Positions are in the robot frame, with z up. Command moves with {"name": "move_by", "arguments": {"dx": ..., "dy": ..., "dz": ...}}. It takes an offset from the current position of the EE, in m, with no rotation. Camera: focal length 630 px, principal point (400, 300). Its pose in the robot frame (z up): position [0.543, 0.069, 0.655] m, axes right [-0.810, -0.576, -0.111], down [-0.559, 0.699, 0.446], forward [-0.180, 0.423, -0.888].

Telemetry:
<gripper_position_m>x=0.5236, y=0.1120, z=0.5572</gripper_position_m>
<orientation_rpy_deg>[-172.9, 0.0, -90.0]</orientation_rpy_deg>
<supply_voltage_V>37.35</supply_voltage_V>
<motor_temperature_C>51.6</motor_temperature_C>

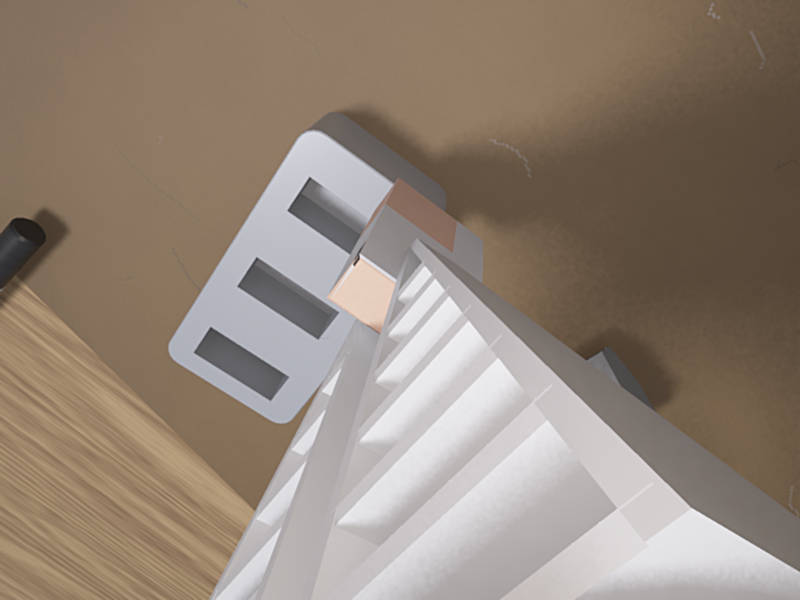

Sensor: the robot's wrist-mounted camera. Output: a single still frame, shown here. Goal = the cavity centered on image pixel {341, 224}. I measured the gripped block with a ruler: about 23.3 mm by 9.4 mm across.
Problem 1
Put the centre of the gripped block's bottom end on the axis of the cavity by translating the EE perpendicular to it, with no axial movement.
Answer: {"name": "move_by", "arguments": {"dx": 0.0156, "dy": 0.0127, "dz": 0.0000}}
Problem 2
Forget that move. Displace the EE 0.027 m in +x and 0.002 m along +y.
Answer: {"name": "move_by", "arguments": {"dx": 0.0270, "dy": 0.0020, "dz": 0.0000}}
